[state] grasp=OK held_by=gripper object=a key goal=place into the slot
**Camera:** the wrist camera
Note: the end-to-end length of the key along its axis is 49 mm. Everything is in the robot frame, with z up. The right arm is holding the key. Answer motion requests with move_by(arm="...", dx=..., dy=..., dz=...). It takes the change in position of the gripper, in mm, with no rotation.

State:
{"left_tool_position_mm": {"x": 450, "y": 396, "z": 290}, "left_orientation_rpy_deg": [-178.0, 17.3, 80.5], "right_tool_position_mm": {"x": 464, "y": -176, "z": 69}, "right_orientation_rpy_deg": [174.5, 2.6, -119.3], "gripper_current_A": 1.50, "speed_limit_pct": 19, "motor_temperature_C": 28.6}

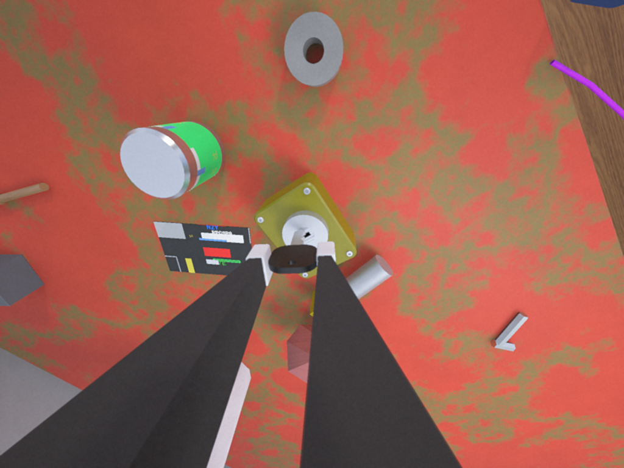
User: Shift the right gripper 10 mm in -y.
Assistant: move_by(arm="right", dx=0, dy=-10, dz=0)
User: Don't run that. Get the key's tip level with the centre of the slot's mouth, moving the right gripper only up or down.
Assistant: move_by(arm="right", dx=0, dy=0, dz=-2)
